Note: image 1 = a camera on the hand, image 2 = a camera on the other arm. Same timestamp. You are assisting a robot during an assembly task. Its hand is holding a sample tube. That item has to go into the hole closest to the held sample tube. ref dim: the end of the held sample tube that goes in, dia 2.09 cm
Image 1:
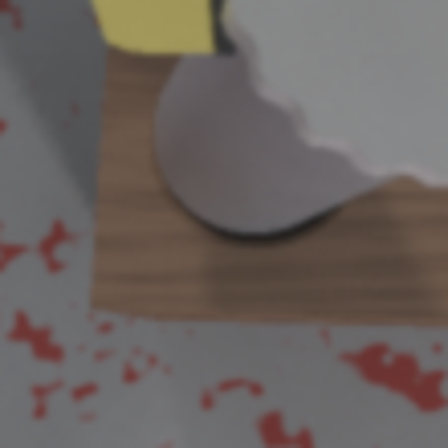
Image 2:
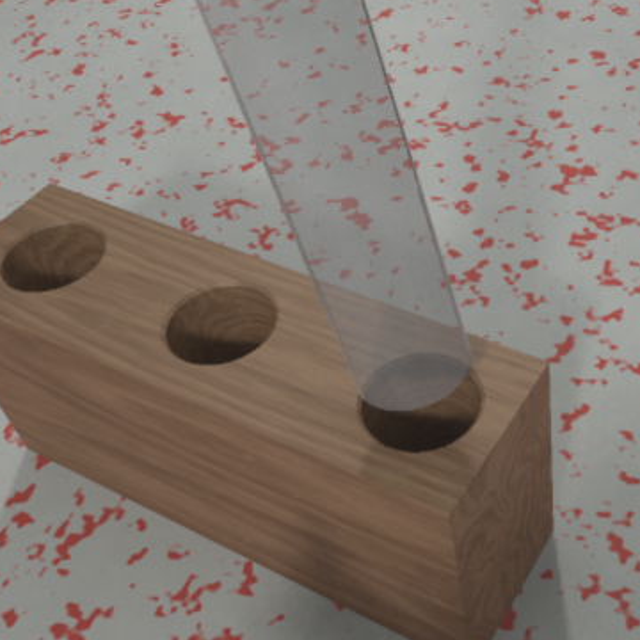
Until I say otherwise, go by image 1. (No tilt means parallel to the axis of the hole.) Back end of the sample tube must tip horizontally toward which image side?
Left

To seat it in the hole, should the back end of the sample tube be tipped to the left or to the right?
left

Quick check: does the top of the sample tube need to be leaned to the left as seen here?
Yes.
